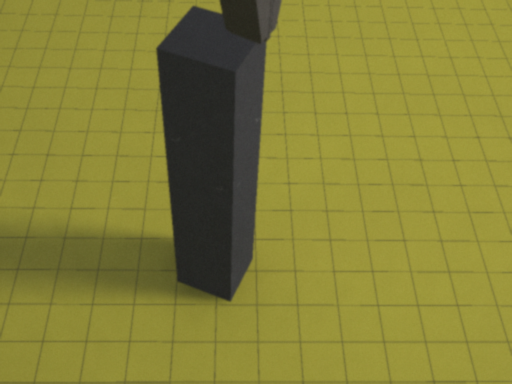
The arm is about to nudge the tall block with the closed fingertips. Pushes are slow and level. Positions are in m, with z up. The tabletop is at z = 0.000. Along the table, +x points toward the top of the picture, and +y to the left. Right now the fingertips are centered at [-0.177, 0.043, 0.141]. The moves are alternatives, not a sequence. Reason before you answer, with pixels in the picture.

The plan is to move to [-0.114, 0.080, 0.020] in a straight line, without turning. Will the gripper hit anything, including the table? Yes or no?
Path of the gripper's tip: [250, 33] to [165, 164]
Height above the table: 0.141 m to 0.020 m
After 0.016 m, a finger hits the tall block at [220, 49].
Answer: Yes

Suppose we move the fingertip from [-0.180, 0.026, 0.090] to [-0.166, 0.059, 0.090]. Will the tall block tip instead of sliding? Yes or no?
Center of mass: [214, 176]
Path: [295, 167] to [200, 135]
The push is 0.090 m up, and the edge of the base is 0.014 m past the center of mass.
Tipping takes table friction over about 0.2, and most tables have more.
Answer: Yes

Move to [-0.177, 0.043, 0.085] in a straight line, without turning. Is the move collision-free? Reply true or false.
Path of the gripper's tip: [250, 33] to [244, 171]
Height above the table: 0.141 m to 0.085 m
After 0.015 m, a finger hits the tall block at [234, 66].
Answer: false

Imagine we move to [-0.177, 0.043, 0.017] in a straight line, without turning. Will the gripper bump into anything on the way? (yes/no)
Path of the gripper's tip: [250, 33] to [240, 281]
Height above the table: 0.141 m to 0.017 m
After 0.015 m, a finger hits the tall block at [234, 66].
Answer: yes
